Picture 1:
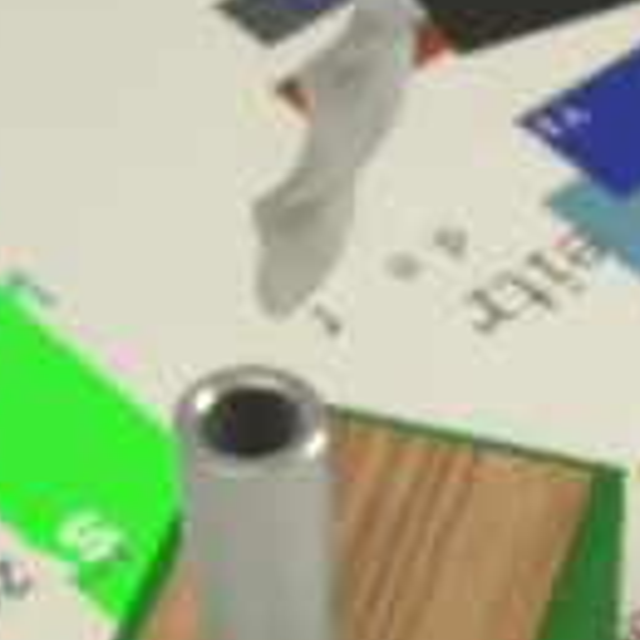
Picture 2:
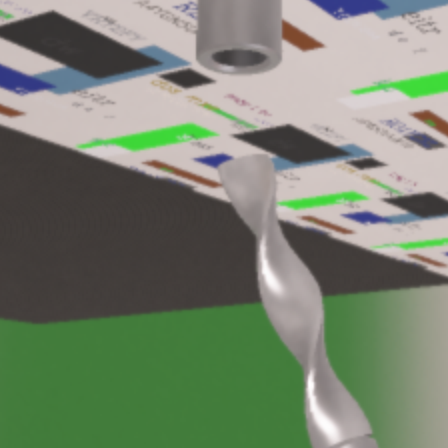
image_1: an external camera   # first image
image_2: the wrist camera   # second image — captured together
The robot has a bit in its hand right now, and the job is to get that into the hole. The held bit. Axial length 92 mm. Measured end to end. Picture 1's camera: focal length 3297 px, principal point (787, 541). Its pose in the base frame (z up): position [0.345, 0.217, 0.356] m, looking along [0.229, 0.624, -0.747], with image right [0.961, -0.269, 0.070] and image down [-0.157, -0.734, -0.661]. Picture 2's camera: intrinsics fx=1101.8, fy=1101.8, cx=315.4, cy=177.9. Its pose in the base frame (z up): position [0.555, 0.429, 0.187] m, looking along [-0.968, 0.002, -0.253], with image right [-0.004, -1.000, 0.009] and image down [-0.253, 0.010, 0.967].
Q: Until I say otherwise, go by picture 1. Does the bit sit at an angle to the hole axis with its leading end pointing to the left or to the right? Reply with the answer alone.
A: left
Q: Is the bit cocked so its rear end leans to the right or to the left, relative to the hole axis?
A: right
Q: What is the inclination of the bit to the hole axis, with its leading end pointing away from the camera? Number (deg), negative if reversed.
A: 18
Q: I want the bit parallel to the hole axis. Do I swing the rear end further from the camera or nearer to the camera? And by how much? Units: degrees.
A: further, 18°
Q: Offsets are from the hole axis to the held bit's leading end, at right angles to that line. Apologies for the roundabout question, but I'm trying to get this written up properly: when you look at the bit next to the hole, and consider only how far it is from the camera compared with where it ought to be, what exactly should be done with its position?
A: Move it farther from the camera
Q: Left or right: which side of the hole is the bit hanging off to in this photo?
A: right
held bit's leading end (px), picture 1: (278, 276)
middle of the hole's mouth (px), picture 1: (249, 417)
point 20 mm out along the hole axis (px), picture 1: (238, 270)
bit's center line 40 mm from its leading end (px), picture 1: (365, 49)
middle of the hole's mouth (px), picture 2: (239, 61)
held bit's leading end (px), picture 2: (243, 161)
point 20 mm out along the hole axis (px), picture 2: (238, 169)
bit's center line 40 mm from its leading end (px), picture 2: (321, 379)
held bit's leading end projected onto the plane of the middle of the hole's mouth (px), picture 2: (244, 53)
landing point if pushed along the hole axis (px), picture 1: (287, 419)
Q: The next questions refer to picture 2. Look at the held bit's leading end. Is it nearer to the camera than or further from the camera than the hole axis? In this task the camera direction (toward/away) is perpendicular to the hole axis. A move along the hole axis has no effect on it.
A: nearer
